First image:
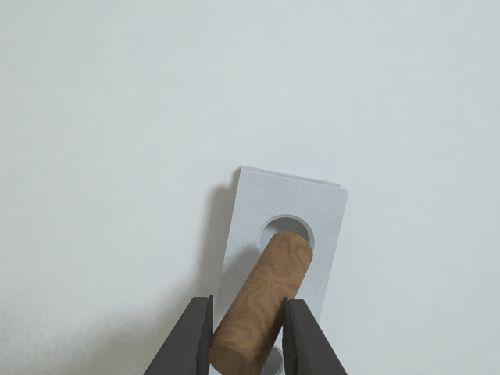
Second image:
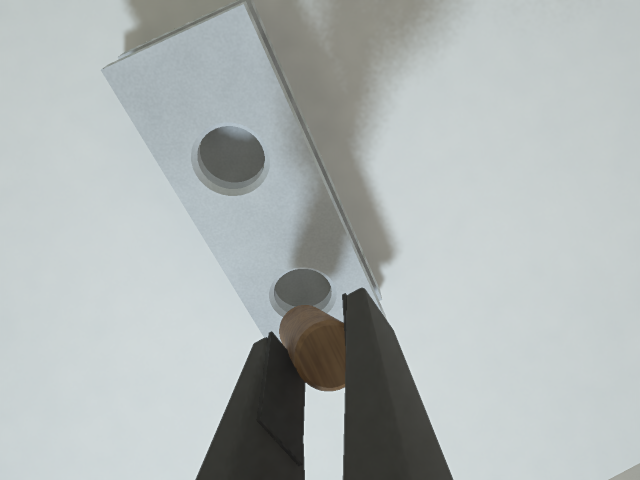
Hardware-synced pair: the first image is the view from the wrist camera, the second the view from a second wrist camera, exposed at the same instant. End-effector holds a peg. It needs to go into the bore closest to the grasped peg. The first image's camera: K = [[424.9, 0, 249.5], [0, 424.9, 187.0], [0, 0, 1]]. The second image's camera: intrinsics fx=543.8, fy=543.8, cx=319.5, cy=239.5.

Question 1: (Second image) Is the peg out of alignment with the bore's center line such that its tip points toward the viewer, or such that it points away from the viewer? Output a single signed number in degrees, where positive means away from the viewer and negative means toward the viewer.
33

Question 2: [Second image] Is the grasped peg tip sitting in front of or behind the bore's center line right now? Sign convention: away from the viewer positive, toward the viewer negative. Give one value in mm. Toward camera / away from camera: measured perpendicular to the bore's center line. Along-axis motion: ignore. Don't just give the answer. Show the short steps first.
The second image: tip at (304, 330), bore at (302, 295)
The first image: tip at (291, 248), bore at (285, 242)
Let g be the gap along the axis, d the offset away from the second image's camera, and s the offset to the right in the second image
s ≈ 0.3 mm
In the second image it looks 10.7 mm out along the axis: 0.59 g + 0.81 d = 10.7
In the first image it looks 2.3 mm out along the axis: 0.28 g - 0.63 d - 0.72 s = 2.3
Solving: g = 14.7 mm, d = 2.5 mm
So: 2.5

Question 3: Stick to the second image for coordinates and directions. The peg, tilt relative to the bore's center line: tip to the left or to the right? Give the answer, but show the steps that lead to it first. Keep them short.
Tip at (304, 330)
30 mm back along its center line: (318, 344)
If it were straight, that would be at (305, 404)
The difference has a component of 13.4 px to the right
At about 3.86 px/mm, that's 13.4 / 3.86 = 3.5 mm
Its back end leans asin(3.5 / 30) = 7° that way, so its tip points to the left
So: left

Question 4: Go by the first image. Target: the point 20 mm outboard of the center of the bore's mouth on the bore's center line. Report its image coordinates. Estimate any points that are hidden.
(289, 259)

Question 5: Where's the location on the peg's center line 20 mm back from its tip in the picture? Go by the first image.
(270, 287)

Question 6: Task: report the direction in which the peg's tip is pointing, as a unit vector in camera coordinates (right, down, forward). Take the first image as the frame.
[0.40, -0.51, 0.76]

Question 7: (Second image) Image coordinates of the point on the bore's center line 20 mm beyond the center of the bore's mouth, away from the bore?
(303, 335)

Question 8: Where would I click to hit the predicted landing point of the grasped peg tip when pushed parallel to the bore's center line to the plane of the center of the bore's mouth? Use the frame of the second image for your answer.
(303, 301)

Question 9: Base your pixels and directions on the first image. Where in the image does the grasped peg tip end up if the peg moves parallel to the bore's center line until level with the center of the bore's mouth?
(288, 237)
